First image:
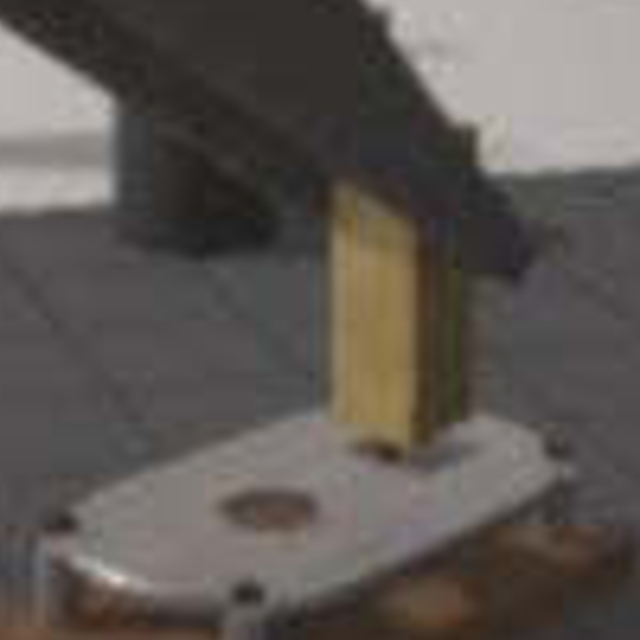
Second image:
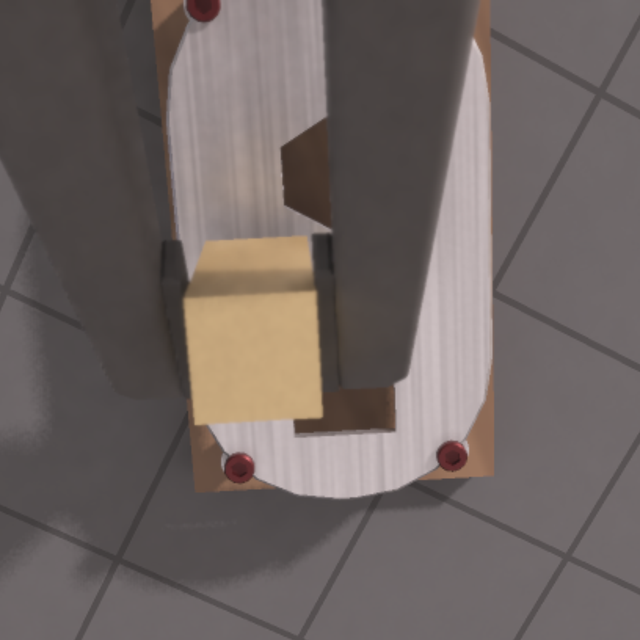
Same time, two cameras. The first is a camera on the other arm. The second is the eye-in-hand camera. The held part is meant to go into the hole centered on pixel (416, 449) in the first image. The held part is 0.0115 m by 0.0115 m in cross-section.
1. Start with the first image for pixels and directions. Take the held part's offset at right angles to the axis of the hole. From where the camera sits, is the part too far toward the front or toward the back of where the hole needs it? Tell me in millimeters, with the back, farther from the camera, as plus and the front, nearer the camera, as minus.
-17 mm
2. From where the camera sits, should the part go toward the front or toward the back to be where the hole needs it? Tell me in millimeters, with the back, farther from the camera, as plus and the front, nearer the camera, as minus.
+17 mm
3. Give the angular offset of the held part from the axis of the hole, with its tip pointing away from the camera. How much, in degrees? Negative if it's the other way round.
0.2
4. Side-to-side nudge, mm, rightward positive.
2 mm
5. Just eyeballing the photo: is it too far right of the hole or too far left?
It's too far left.
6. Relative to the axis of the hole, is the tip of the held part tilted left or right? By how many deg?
Right, 1.2°
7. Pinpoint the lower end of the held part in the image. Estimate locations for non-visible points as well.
[402, 421]
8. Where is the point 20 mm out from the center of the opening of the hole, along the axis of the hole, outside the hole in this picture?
[422, 291]
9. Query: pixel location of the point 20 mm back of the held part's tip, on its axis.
[405, 253]
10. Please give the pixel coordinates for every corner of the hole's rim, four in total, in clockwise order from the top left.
[340, 450], [408, 422], [492, 448], [425, 477]
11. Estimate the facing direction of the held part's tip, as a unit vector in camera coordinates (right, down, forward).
[-0.02, 0.98, 0.22]
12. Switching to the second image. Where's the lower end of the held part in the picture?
[259, 288]
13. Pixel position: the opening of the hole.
[343, 385]
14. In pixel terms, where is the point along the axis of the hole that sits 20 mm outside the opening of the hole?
[349, 433]
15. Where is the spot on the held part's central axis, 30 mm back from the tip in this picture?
[255, 346]
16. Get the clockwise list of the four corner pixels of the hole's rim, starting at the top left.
[288, 338], [392, 332], [396, 432], [294, 437]
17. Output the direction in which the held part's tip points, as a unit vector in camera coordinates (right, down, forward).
[-0.05, -0.30, 0.95]
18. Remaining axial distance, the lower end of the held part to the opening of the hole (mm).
10 mm
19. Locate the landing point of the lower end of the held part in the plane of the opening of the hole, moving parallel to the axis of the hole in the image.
[261, 272]
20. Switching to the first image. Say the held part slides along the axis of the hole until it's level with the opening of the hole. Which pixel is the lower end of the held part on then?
[399, 503]
